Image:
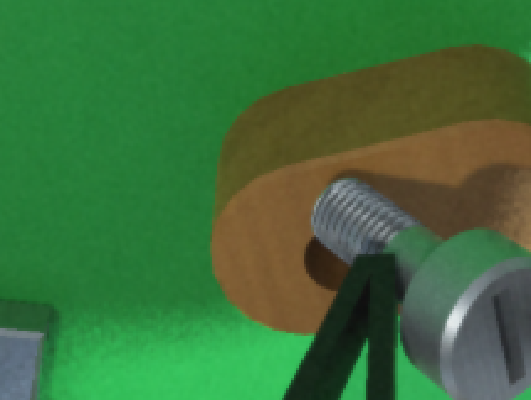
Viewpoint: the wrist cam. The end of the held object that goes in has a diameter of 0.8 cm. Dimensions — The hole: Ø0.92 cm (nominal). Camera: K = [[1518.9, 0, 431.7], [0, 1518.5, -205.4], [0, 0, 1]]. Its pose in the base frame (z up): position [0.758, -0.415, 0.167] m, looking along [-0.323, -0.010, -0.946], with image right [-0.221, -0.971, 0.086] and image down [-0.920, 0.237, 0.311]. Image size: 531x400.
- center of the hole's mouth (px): (343, 258)
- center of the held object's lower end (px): (340, 210)
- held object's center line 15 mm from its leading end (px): (418, 269)
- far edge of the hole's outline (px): (345, 291)
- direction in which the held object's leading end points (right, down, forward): [-0.58, -0.18, 0.79]
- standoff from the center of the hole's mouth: 4 mm
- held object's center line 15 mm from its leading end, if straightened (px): (344, 295)
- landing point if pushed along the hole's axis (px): (339, 191)
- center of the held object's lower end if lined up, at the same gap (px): (344, 278)
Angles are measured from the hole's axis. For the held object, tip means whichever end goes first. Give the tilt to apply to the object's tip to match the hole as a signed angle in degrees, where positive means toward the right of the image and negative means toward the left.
+30.7°
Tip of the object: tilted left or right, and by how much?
Left by 30.7°
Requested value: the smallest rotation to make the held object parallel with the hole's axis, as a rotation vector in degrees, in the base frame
[-31, 2, 0]
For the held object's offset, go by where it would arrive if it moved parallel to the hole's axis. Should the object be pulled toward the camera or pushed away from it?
pushed
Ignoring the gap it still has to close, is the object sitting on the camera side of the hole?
Yes
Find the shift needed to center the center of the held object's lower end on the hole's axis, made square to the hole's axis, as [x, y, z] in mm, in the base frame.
[-8.6, 1.6, 0.0]
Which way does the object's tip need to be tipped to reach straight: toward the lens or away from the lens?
Toward the lens, by 4.2°.
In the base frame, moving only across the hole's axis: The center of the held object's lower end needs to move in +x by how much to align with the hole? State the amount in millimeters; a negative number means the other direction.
-9
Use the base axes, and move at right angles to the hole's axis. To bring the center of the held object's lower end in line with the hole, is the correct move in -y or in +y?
+y
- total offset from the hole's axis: 9 mm
